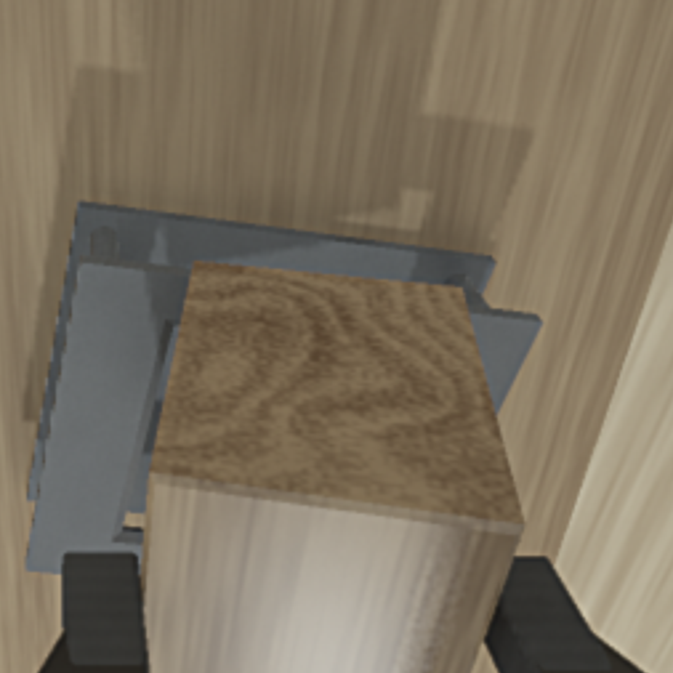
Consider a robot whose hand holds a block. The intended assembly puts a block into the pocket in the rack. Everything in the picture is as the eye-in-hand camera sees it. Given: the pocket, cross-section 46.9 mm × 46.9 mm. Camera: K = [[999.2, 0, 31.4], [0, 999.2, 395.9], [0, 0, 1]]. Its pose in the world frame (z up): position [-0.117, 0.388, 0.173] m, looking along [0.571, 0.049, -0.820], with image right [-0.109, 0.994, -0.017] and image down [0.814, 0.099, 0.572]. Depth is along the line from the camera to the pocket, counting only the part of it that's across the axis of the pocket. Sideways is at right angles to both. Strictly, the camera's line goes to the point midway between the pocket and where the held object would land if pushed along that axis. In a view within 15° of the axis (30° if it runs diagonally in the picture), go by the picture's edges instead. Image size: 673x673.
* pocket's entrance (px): (273, 455)
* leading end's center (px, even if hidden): (304, 379)
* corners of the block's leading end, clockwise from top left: (199, 263), (453, 289), (401, 485), (179, 455)
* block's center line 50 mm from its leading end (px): (303, 595)
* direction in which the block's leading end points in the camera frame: [0.22, -0.55, 0.81]
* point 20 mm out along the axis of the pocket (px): (294, 530)
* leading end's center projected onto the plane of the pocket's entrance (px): (295, 355)
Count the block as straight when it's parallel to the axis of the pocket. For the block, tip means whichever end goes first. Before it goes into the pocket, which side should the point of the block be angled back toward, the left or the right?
It should be angled back toward the left.
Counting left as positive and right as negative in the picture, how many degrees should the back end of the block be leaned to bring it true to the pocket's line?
-11°
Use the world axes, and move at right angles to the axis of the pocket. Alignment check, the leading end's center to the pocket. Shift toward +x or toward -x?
+x
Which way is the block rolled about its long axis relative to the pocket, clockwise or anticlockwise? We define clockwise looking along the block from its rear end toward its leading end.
anticlockwise
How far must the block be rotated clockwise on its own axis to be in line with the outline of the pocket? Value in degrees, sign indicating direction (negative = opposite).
+8
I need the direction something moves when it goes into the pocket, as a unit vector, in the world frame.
[0.00, 0.00, -1.00]
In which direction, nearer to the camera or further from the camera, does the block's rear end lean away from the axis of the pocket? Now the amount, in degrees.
nearer, 5°
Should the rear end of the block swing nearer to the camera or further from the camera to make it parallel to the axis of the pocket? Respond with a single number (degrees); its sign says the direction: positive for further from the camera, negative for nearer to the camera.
+5
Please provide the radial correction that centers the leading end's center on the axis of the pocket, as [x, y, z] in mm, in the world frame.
[21.7, 1.5, 0.0]
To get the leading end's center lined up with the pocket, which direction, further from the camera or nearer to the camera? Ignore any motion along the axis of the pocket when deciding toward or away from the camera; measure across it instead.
further
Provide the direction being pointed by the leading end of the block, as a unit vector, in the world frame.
[-0.01, 0.21, -0.98]
